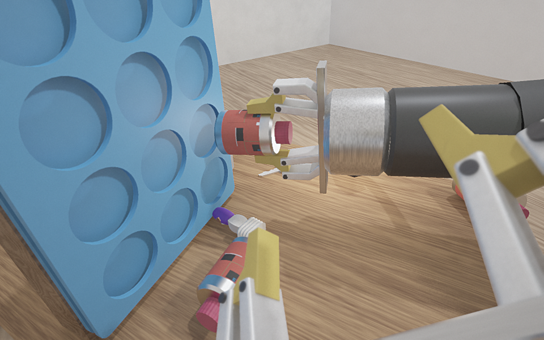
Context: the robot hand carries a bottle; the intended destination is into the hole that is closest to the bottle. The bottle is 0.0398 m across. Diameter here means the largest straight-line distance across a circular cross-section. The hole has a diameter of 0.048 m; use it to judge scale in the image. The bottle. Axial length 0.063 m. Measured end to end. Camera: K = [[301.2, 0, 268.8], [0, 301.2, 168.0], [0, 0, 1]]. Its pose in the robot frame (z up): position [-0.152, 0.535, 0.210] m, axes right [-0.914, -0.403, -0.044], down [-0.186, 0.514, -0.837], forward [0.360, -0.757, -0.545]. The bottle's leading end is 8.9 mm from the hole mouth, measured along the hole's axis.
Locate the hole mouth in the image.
(206, 131)

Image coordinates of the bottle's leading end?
(222, 132)

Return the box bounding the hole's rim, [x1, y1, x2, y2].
[189, 103, 221, 157]

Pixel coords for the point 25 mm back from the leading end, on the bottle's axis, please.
(248, 132)

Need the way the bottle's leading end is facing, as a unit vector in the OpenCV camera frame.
[-0.97, -0.03, 0.26]

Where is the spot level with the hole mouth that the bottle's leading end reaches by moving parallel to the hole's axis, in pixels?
(214, 131)

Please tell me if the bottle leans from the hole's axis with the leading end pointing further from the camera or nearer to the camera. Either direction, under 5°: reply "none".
Nearer

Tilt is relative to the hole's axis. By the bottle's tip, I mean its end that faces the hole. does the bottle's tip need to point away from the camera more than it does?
yes

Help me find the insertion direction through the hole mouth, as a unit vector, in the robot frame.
[1.00, 0.00, 0.00]

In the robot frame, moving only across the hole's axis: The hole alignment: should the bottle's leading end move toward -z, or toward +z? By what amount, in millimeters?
+z, 5.2 mm

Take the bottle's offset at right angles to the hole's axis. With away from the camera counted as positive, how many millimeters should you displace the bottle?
-12.6 mm

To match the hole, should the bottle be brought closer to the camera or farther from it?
Closer

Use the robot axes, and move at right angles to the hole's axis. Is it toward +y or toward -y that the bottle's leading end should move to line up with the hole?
+y

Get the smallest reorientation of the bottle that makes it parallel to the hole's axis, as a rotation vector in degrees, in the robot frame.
[0, -4, -10]

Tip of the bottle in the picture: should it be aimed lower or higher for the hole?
higher

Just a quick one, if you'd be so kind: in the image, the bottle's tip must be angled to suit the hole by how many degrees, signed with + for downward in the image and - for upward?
-8.6°
